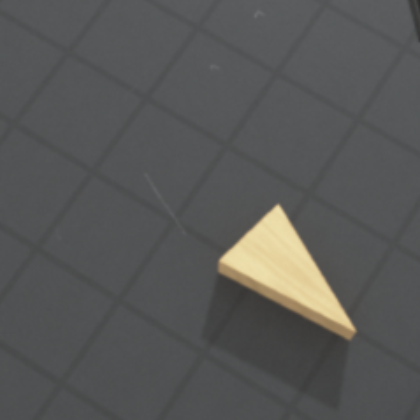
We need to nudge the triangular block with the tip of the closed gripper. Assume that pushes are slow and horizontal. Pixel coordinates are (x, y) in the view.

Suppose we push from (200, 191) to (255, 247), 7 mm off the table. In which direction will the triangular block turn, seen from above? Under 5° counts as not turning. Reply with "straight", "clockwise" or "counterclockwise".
straight
